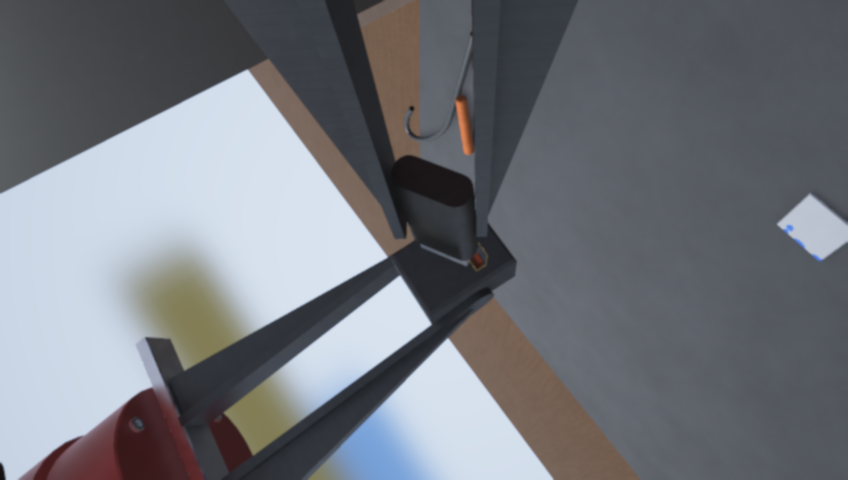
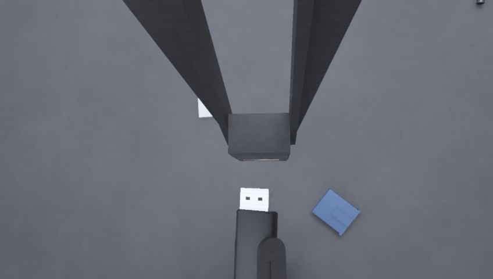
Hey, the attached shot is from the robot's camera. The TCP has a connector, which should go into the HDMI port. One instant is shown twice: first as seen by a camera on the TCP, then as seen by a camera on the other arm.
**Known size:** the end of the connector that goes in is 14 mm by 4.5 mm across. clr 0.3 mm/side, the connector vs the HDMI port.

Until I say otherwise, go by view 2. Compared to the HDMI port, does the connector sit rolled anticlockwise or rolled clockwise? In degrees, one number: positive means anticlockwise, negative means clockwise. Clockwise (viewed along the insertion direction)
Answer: +32
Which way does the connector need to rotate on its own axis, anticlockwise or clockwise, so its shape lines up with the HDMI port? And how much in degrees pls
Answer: 32° clockwise
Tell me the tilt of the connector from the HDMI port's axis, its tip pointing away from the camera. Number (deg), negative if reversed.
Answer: +1
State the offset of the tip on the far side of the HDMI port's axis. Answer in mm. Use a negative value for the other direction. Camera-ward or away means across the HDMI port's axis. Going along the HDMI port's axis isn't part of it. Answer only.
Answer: -7.9
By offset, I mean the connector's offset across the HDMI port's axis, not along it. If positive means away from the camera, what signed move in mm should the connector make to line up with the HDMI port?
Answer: +7.9 mm
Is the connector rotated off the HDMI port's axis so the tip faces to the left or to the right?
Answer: Right
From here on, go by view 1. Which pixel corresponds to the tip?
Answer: (447, 250)
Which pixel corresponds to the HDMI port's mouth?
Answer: (470, 246)
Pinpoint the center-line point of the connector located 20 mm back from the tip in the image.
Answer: (441, 225)
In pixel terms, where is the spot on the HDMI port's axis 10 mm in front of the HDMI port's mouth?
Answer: (469, 234)
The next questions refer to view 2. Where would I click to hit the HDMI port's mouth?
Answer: (261, 159)
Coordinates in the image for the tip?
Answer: (257, 188)
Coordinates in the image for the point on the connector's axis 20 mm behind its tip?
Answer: (255, 238)
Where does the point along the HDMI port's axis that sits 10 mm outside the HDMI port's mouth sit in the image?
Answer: (261, 183)
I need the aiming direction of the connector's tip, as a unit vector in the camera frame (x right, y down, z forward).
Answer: [0.04, -0.99, 0.15]
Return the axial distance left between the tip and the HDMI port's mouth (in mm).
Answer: 12.0
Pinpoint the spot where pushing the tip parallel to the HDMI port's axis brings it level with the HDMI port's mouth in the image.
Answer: (257, 158)
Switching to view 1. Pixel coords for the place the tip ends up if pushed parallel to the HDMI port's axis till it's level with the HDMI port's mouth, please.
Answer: (450, 263)
